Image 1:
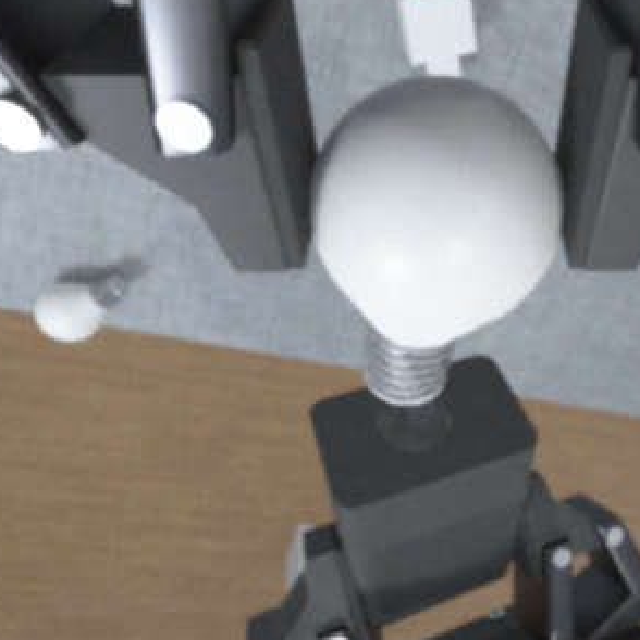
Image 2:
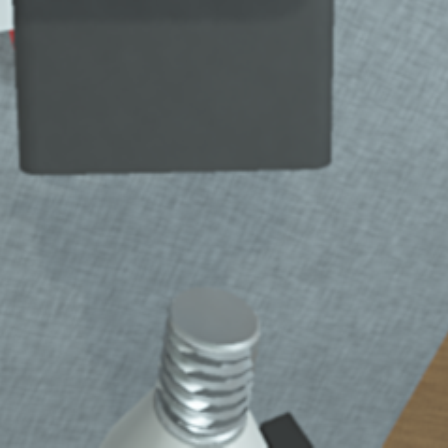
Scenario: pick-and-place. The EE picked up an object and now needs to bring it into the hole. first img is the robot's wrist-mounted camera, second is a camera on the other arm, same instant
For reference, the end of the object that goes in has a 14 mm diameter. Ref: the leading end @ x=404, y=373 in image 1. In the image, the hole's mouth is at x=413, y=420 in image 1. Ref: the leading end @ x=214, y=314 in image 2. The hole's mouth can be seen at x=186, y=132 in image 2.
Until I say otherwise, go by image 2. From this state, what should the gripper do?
Swing the object's back end 9° right and 3° away from the camera, pivoting on its leading end. Move the object 4.0 mm left and 7.3 mm away from the camera. Then guide it straight in.

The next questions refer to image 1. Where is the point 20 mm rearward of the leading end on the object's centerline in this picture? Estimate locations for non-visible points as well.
x=422, y=281

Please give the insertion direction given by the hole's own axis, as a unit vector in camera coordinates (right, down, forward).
[-0.03, 0.69, 0.72]

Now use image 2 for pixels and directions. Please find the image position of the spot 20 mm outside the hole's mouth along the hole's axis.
x=187, y=254

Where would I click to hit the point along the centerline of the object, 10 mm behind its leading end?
x=204, y=379

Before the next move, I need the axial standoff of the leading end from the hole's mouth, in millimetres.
24.6

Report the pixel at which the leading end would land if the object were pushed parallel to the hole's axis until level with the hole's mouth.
x=213, y=150

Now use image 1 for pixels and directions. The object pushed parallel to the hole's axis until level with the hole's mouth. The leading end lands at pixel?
x=408, y=456

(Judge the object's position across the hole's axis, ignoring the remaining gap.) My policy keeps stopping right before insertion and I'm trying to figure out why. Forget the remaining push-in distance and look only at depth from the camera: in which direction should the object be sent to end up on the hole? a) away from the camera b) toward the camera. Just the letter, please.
a

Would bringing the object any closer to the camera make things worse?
Yes
